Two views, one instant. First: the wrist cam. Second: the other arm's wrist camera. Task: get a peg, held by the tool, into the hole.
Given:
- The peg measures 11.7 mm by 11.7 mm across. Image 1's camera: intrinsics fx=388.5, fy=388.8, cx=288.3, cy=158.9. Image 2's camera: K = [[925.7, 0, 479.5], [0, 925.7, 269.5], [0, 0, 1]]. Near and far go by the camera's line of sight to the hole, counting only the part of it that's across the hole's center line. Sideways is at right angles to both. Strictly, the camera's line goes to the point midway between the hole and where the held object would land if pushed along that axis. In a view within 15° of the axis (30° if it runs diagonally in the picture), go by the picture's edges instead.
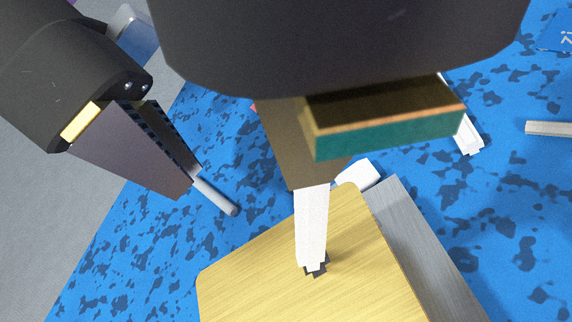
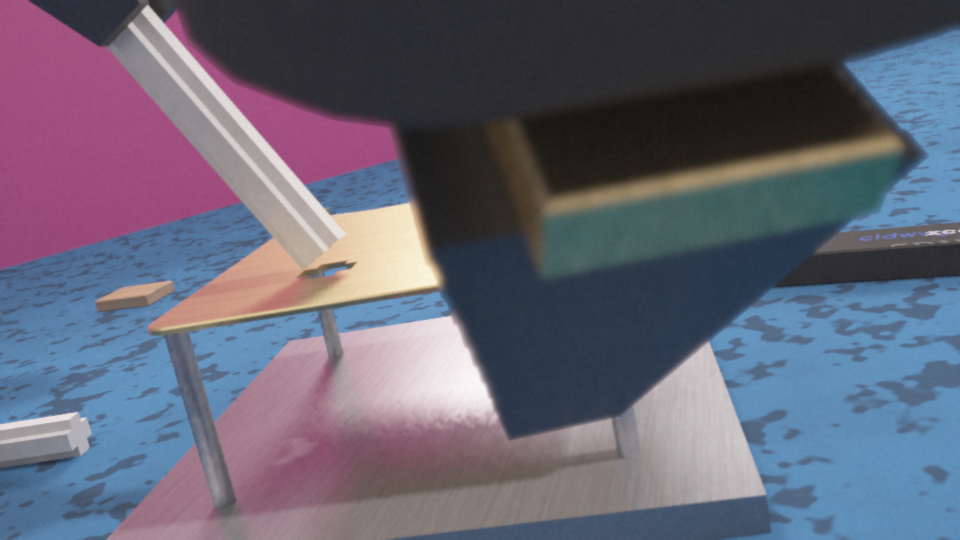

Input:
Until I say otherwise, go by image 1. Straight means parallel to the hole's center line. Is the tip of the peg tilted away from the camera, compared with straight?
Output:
Yes
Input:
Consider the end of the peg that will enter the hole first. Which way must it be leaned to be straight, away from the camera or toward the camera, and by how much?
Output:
Toward the camera, 18°
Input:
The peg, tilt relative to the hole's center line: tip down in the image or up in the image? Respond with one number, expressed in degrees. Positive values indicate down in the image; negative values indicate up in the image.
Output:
24
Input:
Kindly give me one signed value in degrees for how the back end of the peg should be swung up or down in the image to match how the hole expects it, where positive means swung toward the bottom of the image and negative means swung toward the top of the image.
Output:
+24°
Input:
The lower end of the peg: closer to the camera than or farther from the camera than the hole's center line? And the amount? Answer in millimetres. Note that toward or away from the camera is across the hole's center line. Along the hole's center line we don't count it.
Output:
farther, 1 mm
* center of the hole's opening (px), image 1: (315,262)
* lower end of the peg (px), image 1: (310,259)
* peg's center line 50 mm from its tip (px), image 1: (311,189)
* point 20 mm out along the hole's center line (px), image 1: (293,247)
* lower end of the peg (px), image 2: (324,252)
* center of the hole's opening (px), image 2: (327,269)
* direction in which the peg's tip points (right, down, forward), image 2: [0.64, 0.76, 0.11]
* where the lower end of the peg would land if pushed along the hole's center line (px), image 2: (328,269)
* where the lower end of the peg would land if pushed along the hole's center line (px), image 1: (314,262)
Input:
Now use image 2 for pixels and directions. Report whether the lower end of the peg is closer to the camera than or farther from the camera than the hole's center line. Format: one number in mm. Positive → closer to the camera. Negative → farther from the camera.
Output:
1
